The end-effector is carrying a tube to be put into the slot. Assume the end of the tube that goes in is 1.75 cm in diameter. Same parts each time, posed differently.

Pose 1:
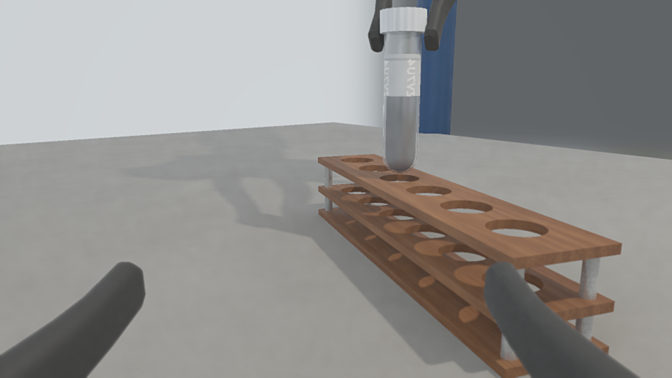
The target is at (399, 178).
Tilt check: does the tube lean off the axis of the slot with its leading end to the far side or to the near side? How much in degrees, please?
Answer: 0 degrees

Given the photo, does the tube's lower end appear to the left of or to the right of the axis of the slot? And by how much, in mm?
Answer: 0.0 mm
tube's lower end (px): (399, 173)
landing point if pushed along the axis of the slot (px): (399, 178)
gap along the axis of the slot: 2.6 mm

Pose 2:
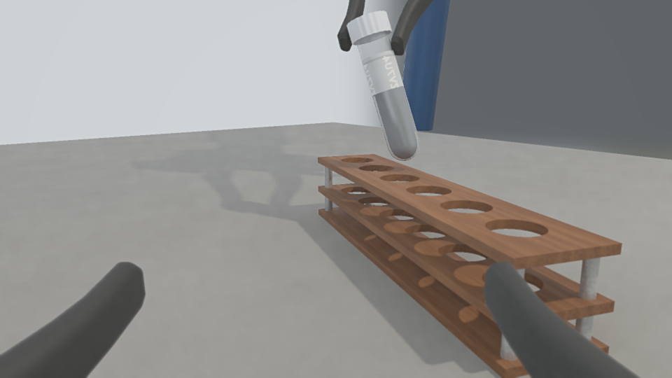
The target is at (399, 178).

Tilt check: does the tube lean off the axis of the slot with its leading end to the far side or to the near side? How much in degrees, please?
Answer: 5 degrees to the near side

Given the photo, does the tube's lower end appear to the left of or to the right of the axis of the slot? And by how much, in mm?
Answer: 4.2 mm right
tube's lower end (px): (408, 159)
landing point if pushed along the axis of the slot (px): (407, 171)
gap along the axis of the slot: 6.1 mm

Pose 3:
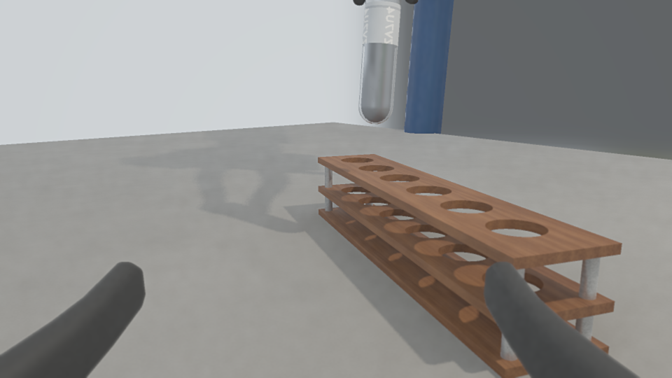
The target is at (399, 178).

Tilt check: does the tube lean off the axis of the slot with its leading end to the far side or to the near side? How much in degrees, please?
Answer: 6 degrees to the near side

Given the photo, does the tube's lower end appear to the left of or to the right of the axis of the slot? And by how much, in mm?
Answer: 13.2 mm left
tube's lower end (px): (374, 123)
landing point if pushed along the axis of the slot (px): (373, 176)
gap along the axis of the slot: 26.9 mm

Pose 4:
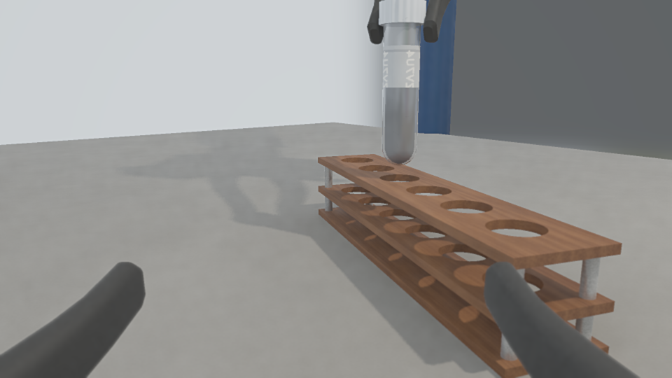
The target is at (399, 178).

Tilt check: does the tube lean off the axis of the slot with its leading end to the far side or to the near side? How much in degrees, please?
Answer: 0 degrees

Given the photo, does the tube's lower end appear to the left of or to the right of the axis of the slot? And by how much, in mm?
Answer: 0.5 mm left
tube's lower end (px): (398, 164)
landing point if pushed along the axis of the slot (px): (398, 177)
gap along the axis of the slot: 6.6 mm

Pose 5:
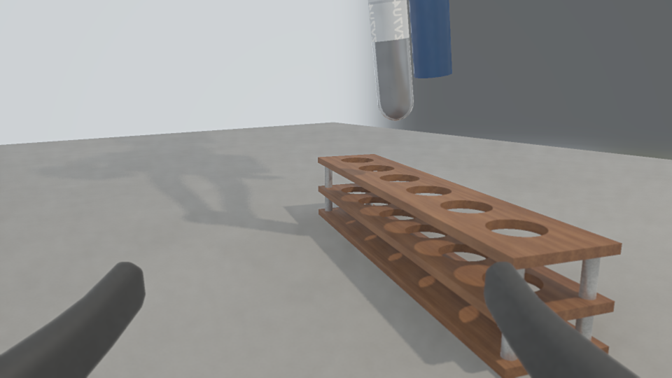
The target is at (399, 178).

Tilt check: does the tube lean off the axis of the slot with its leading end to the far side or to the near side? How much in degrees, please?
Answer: 7 degrees to the far side

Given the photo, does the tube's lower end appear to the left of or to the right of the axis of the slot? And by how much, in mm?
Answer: 1.9 mm left
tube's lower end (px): (397, 119)
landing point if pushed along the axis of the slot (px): (395, 177)
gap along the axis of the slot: 29.2 mm

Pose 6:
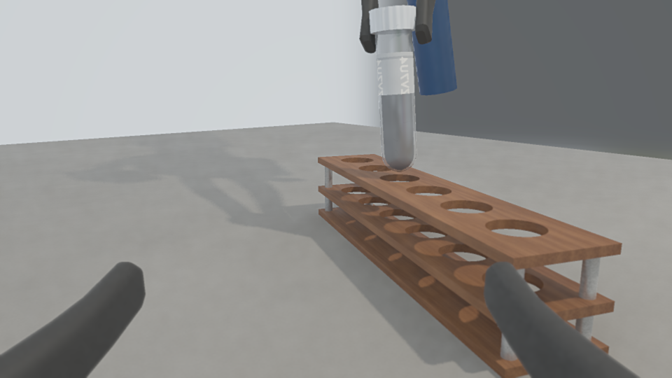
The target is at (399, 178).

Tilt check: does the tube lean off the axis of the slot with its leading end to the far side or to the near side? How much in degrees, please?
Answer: 0 degrees

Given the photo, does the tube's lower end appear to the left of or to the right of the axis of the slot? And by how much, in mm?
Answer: 0.1 mm right
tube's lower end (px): (400, 171)
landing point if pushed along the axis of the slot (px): (399, 177)
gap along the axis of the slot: 3.5 mm

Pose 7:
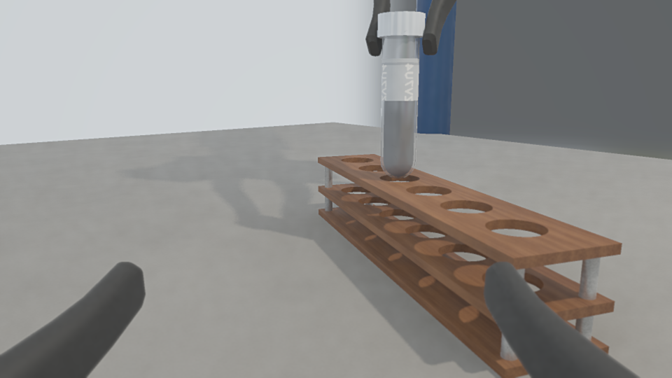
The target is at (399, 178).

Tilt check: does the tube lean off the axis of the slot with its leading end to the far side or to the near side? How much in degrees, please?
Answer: 0 degrees

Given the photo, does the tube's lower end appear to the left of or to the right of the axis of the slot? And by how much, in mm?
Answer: 0.9 mm left
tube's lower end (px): (397, 177)
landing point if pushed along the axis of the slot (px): (397, 179)
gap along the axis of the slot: 0.6 mm

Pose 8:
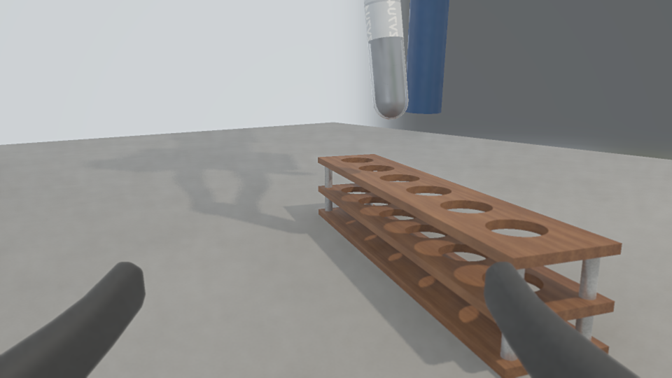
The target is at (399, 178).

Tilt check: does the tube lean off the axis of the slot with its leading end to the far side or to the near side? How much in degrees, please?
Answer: 6 degrees to the near side

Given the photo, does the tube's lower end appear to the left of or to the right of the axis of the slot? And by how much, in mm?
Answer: 4.4 mm left
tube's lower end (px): (392, 119)
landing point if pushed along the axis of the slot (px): (391, 177)
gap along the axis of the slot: 29.5 mm
